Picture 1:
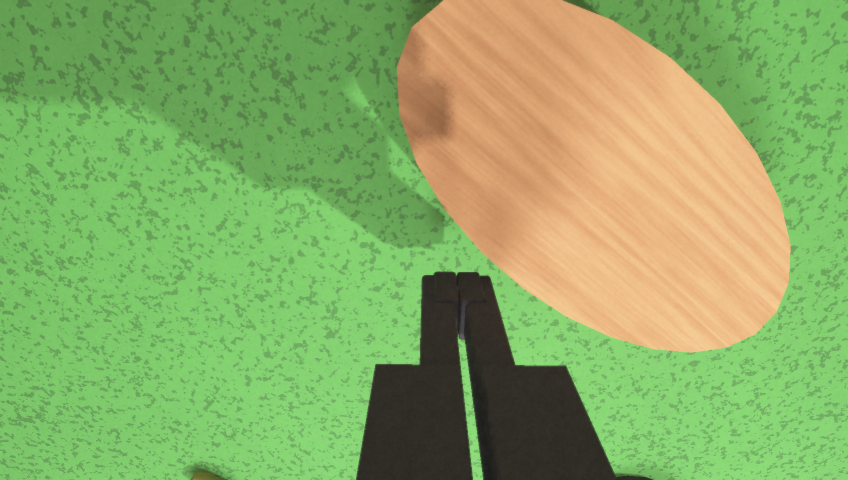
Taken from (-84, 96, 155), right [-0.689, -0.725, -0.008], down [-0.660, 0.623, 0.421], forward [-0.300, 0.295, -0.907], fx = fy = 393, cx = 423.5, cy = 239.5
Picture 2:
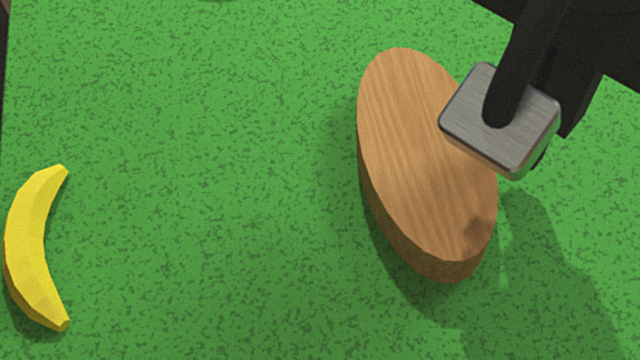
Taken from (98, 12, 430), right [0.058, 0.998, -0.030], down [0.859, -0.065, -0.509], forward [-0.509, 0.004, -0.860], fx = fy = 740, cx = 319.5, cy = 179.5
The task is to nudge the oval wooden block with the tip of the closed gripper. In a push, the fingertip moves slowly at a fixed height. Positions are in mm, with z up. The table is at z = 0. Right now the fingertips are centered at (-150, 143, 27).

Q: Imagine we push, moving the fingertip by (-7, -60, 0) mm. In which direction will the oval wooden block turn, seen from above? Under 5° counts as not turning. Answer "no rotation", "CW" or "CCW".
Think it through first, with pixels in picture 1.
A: The push goes from (455, 290) to (600, 199).
In picture 1, it goes mostly right.
The center of mass is at (592, 190). Projected to the push's height, it's at (603, 199).
The push's line passes through the center of mass.
Pushing right, through the center of mass, slides it with almost no turn.
Answer: no rotation

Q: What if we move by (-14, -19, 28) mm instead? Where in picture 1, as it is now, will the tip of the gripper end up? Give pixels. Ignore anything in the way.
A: (534, 330)

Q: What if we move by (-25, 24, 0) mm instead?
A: (452, 361)

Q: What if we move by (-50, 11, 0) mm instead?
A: (513, 378)

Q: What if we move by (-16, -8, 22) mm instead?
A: (507, 342)

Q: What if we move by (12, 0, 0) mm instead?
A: (433, 269)
